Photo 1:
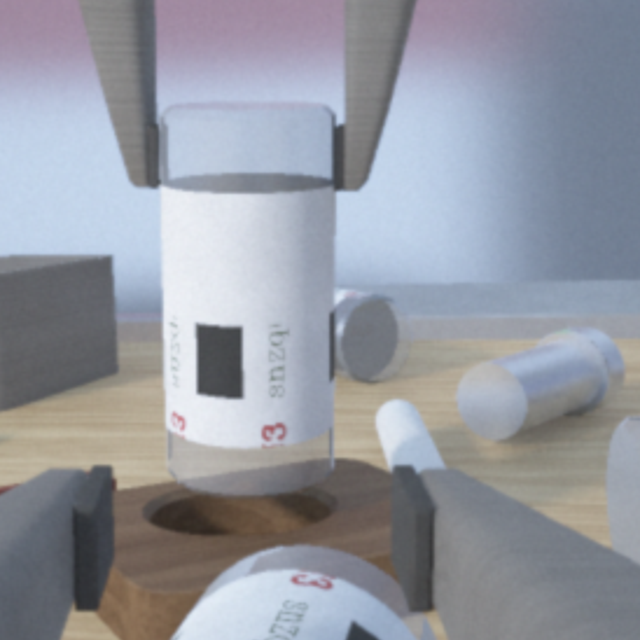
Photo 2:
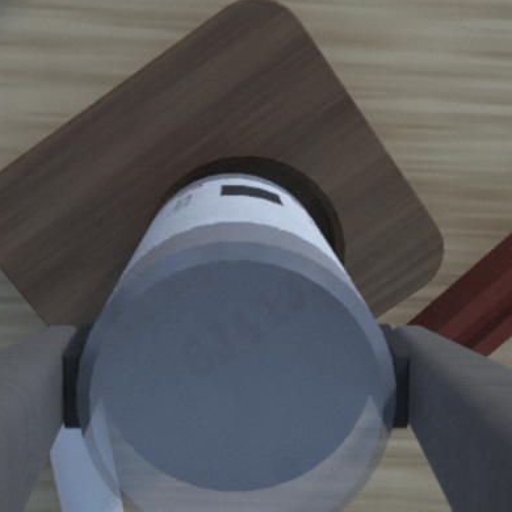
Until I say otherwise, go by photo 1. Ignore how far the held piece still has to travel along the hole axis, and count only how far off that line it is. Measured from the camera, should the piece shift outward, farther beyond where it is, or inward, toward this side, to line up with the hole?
Outward
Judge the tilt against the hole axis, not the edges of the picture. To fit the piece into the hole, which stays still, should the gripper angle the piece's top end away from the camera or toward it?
Angle the top end 6.6 degrees away from the camera.
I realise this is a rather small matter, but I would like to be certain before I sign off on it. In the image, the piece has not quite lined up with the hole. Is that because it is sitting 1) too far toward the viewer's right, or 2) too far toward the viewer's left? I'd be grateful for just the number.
1
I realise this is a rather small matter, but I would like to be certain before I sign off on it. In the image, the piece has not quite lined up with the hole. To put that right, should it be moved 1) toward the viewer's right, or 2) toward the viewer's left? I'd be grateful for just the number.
2
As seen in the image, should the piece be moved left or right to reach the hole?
Left
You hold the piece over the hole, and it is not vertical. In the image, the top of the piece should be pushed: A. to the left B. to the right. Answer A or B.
A
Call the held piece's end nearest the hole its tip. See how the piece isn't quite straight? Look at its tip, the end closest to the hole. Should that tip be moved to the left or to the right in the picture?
Right
